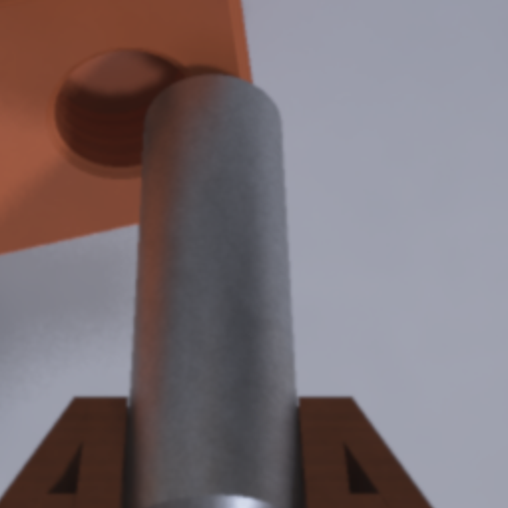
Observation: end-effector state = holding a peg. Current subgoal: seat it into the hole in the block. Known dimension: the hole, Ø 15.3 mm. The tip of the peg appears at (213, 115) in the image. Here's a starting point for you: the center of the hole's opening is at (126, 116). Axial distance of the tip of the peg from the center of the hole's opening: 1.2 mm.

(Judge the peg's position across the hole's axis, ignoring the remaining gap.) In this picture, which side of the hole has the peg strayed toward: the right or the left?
It has strayed toward the right.
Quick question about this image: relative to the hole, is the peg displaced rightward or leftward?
It's displaced rightward.
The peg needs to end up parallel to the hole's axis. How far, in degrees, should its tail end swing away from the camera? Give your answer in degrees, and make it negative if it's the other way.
-5
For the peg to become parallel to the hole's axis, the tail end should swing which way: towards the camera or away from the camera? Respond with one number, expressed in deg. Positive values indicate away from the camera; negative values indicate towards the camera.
-5
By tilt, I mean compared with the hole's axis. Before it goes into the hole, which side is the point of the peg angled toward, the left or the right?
It's angled toward the right.
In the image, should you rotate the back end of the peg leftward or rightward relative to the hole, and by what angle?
Rightward, 11°
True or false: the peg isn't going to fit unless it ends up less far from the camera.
True
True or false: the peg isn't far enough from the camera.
False
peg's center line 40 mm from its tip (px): (213, 434)
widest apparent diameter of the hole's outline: 142 px
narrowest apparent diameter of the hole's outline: 116 px
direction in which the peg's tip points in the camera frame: [0.00, -0.80, 0.60]
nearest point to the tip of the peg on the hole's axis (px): (127, 123)
